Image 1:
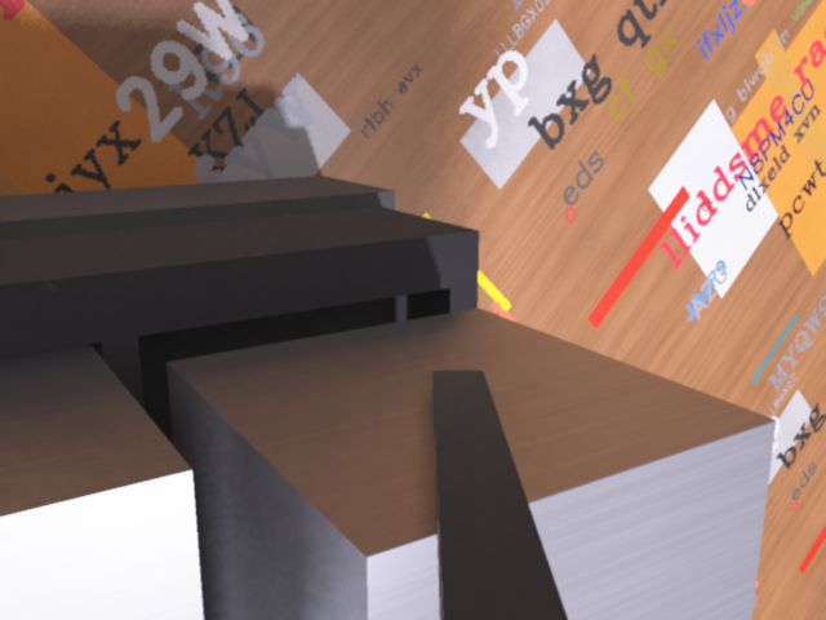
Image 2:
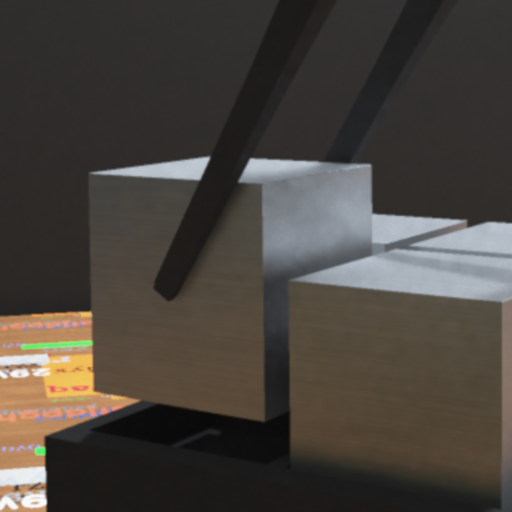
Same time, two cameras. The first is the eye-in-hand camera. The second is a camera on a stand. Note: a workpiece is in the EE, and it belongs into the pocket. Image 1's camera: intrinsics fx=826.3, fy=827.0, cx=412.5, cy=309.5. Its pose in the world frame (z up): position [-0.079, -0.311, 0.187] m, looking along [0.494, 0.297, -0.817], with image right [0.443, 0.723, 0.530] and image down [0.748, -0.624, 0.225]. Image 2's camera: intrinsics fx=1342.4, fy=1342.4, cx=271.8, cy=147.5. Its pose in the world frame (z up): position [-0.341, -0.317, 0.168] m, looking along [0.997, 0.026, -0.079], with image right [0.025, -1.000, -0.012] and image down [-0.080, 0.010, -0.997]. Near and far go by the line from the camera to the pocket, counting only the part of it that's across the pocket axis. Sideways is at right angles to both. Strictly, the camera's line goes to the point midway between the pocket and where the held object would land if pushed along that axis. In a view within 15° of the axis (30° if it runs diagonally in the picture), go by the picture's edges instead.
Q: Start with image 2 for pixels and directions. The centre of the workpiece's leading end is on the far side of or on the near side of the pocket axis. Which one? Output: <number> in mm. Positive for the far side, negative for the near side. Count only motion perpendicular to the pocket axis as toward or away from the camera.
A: +0.4

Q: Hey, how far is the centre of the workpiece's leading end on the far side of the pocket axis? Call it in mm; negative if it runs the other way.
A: +0.4
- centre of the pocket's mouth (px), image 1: [315, 464]
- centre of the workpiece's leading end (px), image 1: [343, 489]
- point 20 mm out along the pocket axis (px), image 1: [373, 515]
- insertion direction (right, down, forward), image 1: [-0.53, -0.23, 0.82]
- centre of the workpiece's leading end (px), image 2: [235, 382]
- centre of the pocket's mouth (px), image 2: [236, 419]
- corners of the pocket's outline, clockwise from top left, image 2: [88, 430], [212, 383], [378, 409], [266, 464]
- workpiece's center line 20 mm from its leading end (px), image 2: [234, 307]
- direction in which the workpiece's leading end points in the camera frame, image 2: [0.01, 1.00, 0.08]
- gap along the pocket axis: 9.6 mm
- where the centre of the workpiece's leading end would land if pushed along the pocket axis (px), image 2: [236, 419]
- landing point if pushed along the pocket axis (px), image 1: [317, 466]
